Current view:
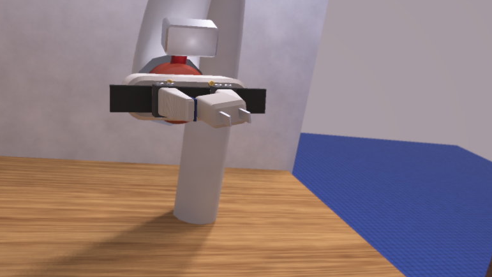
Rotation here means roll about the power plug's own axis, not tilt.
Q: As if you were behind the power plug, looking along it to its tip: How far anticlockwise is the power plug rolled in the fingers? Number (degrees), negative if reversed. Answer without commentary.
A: -9
